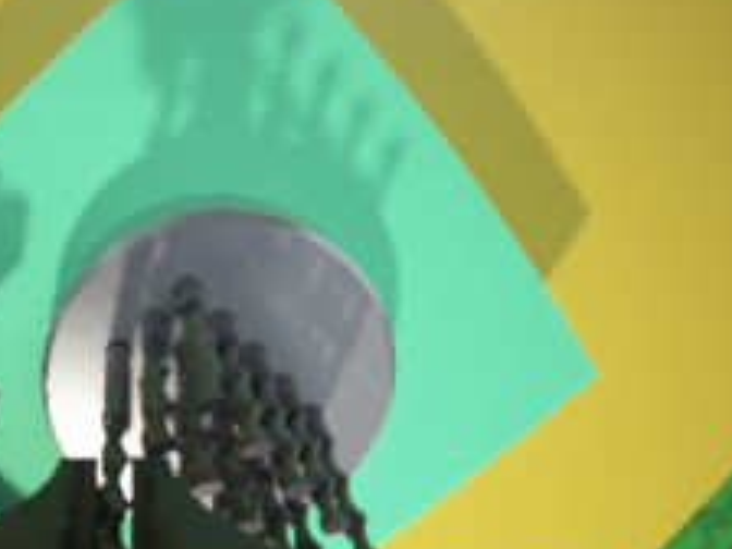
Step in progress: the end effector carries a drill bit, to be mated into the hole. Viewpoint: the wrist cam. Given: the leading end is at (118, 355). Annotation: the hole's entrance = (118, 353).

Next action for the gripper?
It's lined up and straight, so push it straight in.
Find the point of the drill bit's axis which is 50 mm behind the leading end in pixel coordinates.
(114, 495)
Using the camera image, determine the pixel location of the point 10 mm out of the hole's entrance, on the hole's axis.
(118, 373)
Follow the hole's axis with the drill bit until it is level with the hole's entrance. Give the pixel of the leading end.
(118, 353)
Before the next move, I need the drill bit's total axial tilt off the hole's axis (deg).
0.3°
